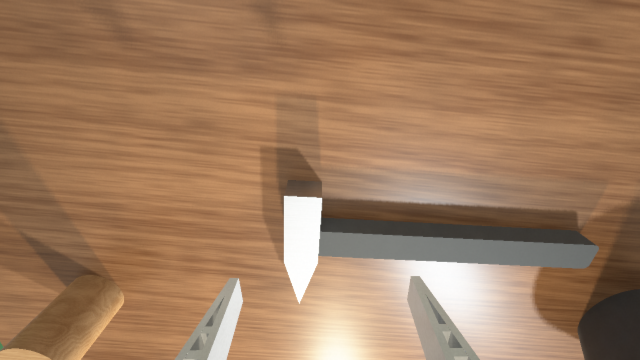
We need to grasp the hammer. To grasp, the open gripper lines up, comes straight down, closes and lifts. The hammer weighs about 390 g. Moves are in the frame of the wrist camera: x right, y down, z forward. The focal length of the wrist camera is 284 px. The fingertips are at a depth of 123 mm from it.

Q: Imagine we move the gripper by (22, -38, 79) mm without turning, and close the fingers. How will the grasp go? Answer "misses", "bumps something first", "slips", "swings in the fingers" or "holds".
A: bumps something first

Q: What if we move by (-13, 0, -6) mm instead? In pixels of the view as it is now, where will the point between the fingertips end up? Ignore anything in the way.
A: (293, 294)

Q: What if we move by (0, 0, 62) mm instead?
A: (323, 252)
